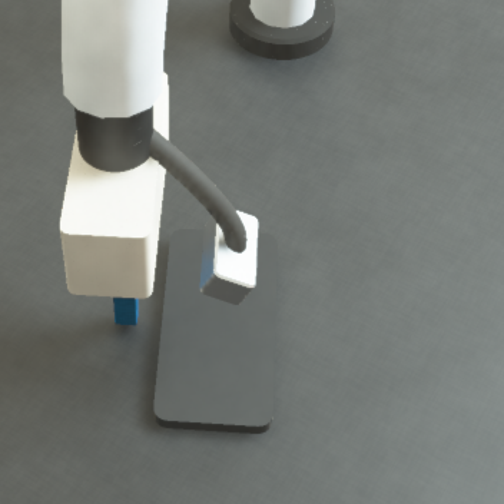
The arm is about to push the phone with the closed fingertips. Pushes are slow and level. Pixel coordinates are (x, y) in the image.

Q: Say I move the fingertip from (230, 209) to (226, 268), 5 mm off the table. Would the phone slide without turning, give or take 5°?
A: Yes.
